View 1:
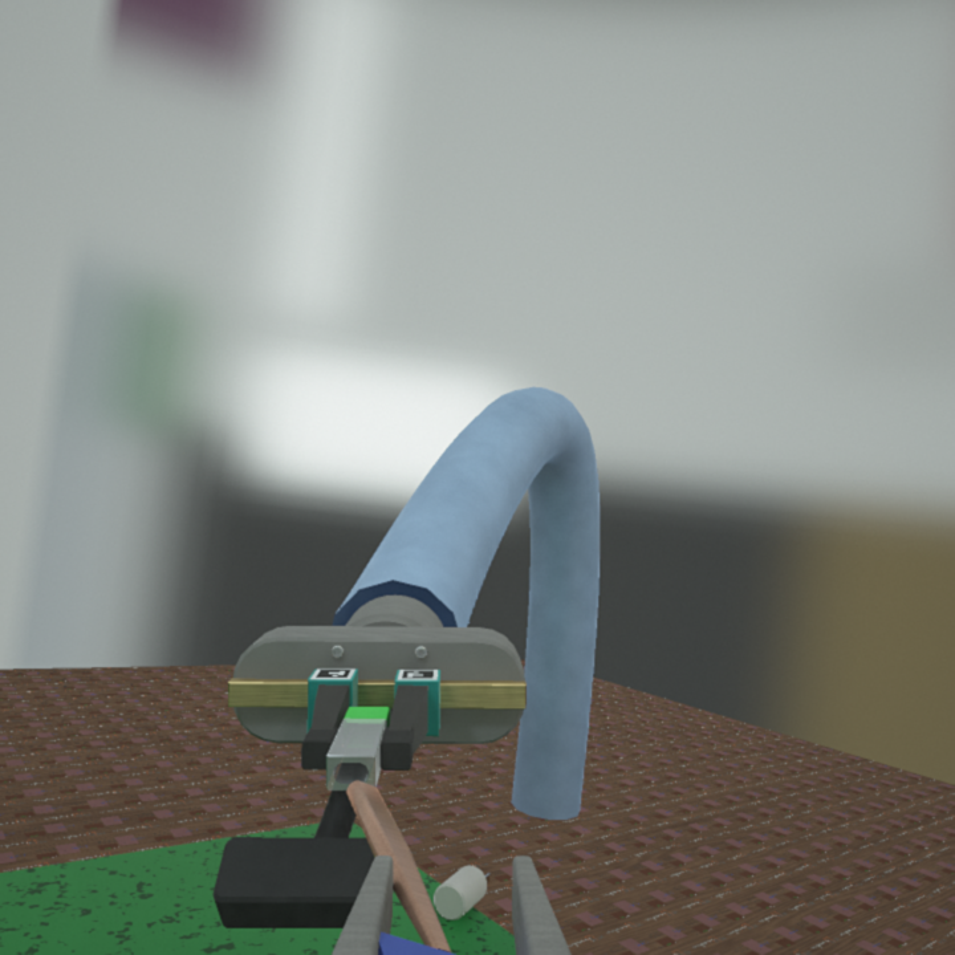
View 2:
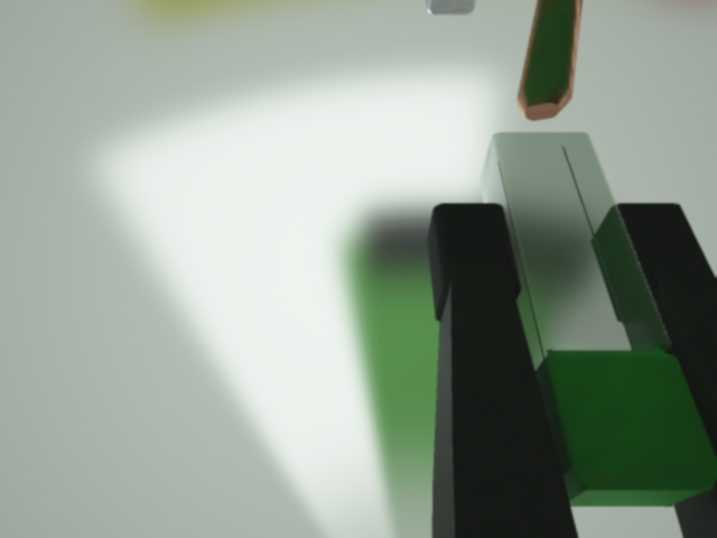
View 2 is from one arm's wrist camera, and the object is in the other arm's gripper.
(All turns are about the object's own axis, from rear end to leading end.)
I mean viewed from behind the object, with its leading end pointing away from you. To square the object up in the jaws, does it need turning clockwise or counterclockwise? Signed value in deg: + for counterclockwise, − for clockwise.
25.3
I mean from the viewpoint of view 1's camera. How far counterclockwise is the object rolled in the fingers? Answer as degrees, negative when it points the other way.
-25.3
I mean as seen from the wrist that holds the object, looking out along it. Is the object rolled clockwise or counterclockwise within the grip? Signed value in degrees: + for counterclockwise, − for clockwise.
-25.3
